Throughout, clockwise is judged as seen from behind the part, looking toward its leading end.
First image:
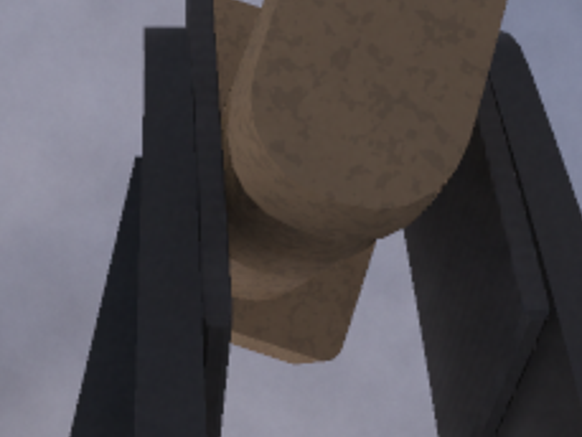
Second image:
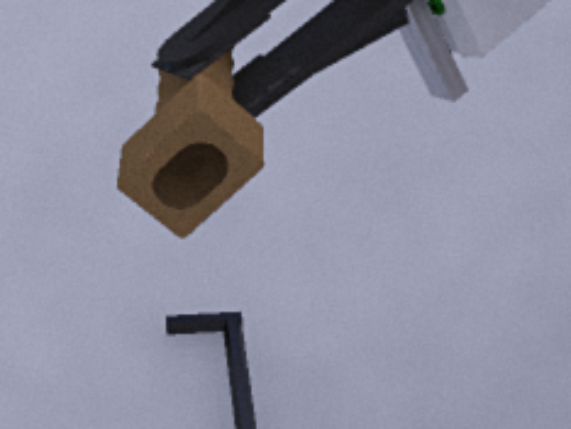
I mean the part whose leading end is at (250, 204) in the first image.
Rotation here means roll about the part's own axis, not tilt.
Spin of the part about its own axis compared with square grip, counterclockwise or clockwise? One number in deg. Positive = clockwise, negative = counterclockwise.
+19
